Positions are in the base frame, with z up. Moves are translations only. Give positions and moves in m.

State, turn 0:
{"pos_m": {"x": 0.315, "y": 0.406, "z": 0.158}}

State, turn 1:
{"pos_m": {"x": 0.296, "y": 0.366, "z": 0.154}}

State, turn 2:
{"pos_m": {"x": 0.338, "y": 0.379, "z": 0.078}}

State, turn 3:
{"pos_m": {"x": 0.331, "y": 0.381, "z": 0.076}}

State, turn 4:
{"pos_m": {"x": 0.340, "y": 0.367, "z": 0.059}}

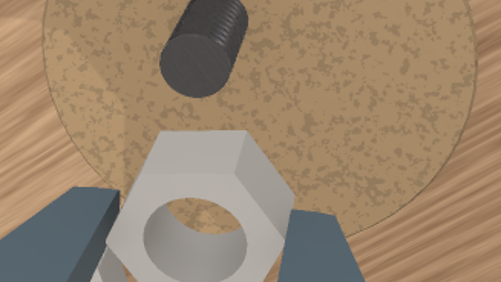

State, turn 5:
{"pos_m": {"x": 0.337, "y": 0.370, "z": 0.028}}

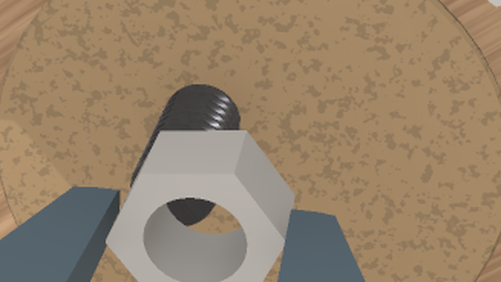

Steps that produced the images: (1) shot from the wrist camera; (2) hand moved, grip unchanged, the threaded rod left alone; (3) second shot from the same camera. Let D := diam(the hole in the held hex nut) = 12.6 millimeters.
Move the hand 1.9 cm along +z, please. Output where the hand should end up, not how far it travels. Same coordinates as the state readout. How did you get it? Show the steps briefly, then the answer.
Now at {"x": 0.337, "y": 0.370, "z": 0.028}
Move by {"x": 0.000, "y": 0.000, "z": 0.019}
x: 0.337 + 0.000 = 0.337
y: 0.370 + 0.000 = 0.370
z: 0.028 + 0.019 = 0.047
Answer: {"x": 0.337, "y": 0.370, "z": 0.047}
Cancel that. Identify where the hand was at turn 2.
{"x": 0.338, "y": 0.379, "z": 0.078}
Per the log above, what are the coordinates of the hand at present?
{"x": 0.337, "y": 0.370, "z": 0.028}
